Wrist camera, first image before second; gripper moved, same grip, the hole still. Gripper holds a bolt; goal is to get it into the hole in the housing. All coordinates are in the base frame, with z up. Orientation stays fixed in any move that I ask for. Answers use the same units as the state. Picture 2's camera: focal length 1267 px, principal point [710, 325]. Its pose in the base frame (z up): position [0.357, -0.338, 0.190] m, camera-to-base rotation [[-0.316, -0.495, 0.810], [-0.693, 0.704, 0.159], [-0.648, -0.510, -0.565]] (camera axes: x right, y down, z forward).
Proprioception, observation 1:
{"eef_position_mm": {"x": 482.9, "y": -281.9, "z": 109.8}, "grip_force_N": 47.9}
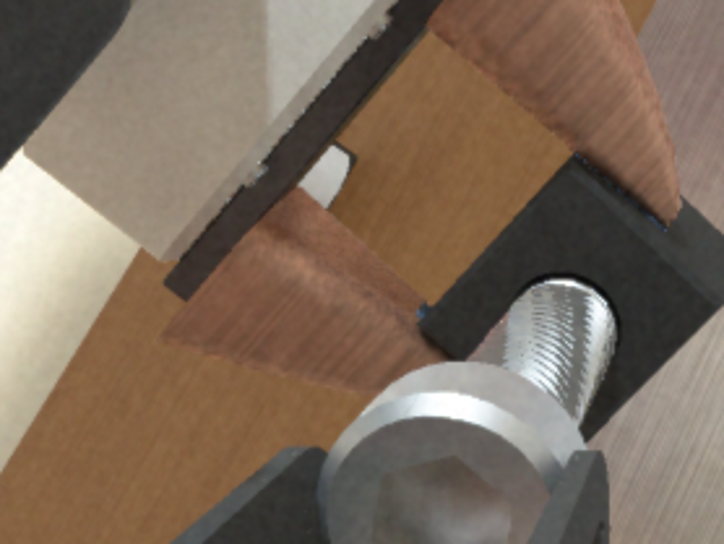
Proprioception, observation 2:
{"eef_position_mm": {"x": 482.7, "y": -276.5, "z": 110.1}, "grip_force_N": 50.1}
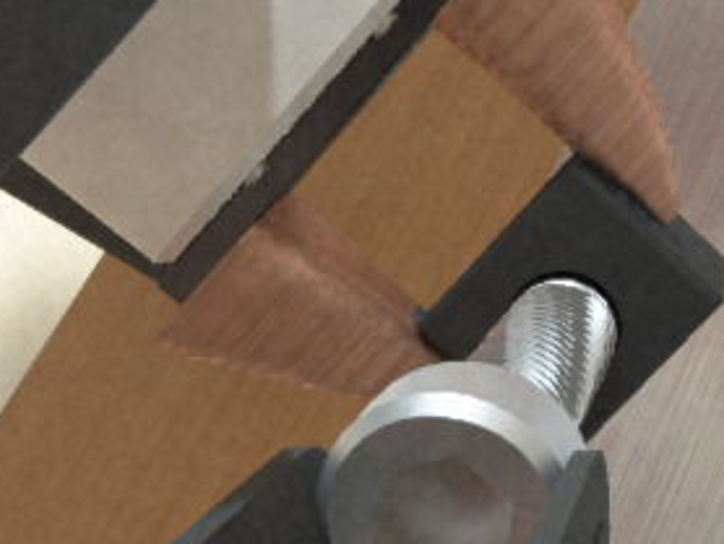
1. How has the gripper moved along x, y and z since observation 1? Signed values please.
{"x": -0.2, "y": 5.4, "z": 0.3}
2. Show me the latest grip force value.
50.1 N
